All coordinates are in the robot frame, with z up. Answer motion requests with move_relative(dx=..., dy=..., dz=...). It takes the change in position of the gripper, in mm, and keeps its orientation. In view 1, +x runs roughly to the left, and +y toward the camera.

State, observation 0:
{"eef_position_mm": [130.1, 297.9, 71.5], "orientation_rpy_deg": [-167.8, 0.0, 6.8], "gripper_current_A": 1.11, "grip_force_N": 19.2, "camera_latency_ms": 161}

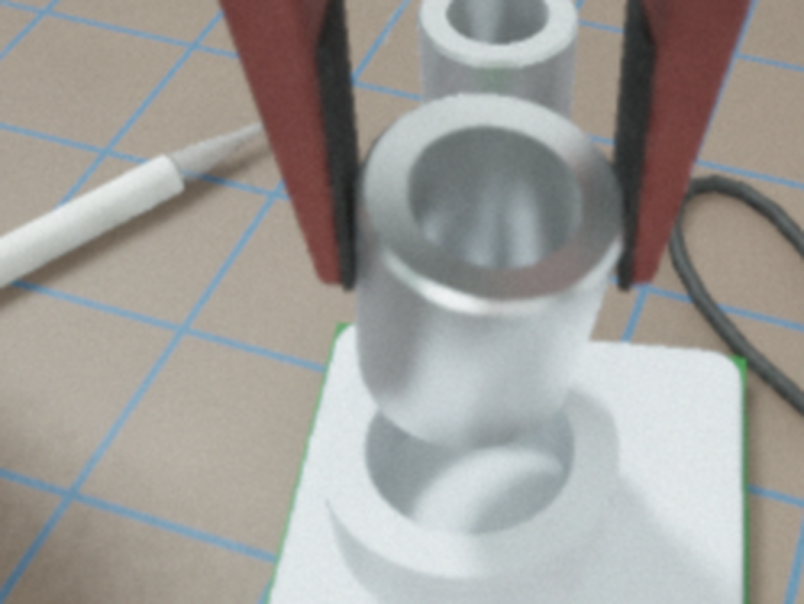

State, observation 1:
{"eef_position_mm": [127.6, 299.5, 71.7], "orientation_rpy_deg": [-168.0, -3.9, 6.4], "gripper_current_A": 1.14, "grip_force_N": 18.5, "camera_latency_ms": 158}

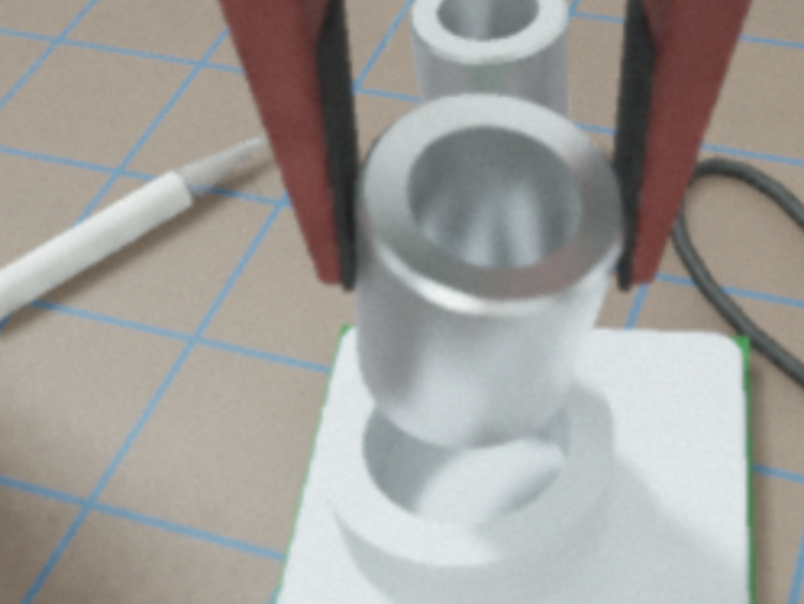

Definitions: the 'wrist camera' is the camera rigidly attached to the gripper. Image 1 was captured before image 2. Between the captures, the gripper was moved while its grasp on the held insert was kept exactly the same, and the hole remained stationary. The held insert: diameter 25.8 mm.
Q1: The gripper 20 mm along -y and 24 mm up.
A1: move_relative(dx=0.0, dy=-20.0, dz=24.0)
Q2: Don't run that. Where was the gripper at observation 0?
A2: [130.1, 297.9, 71.5]
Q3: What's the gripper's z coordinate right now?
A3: 71.7 mm
